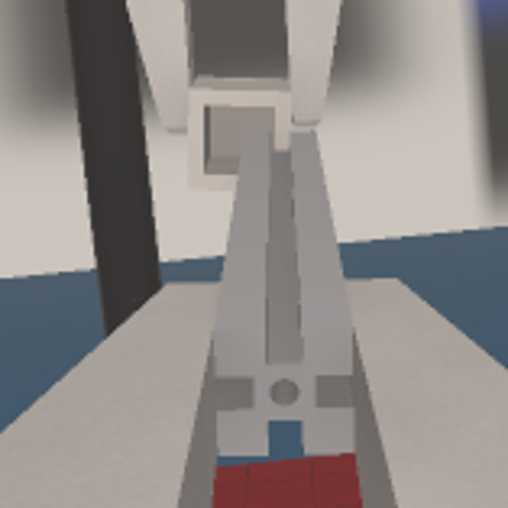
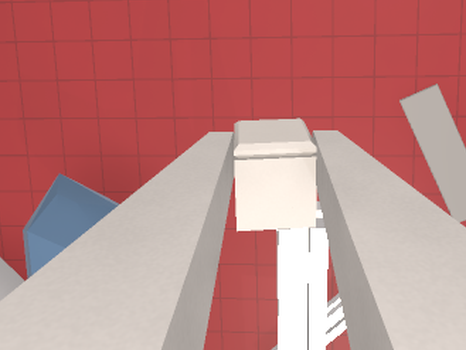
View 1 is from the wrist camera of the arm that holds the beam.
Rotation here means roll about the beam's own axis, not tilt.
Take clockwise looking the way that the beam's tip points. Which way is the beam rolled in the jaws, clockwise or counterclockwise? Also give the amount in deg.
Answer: 0°
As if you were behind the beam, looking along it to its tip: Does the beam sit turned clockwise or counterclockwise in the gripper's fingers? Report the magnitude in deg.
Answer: 0°
